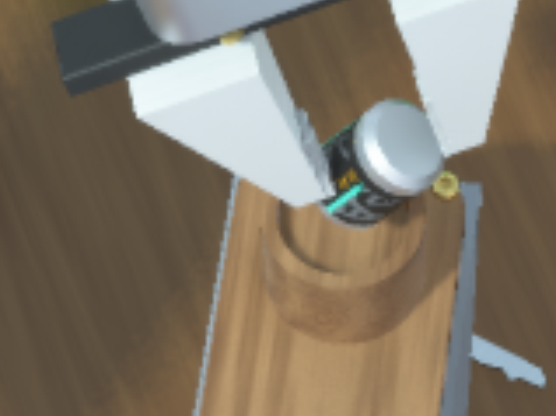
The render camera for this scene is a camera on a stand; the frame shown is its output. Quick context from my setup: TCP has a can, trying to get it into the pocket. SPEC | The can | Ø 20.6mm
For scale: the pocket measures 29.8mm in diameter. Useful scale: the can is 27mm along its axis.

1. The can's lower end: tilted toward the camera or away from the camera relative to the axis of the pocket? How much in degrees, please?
5° away
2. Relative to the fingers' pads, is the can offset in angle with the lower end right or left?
left
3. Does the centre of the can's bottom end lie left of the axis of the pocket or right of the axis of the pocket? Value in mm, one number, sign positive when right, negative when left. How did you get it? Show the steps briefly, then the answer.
Lower end at [343, 188], pocket at [343, 214]
Gap along the axis ≈ 13.3 mm
Pushed straight in, it lands at [344, 218]
Its miss has a component of 1.0 px right
Scale that way ≈ 4.49 px/mm
Offset = 1.0 / 4.49 = 0.2 mm
Final answer: +0.2
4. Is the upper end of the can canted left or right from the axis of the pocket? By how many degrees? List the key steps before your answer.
Lower end at [343, 188]
20 mm back along its center line: [391, 153]
If it were straight, that would be at [342, 142]
The difference has a component of 48.6 px right
At about 4.69 px/mm, that's 48.6 / 4.69 = 10.4 mm
Its upper end leans asin(10.4 / 20) = 31° that way, so its lower end points left
Final answer: 31° right
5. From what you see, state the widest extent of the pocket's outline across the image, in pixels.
133
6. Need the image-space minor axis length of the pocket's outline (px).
117
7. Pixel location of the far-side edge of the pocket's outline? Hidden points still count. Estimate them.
[341, 156]
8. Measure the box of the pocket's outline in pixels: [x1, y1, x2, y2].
[276, 156, 410, 274]
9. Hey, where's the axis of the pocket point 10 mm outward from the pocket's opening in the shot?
[342, 192]
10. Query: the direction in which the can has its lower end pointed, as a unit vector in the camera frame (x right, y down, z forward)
[-0.51, 0.26, 0.82]
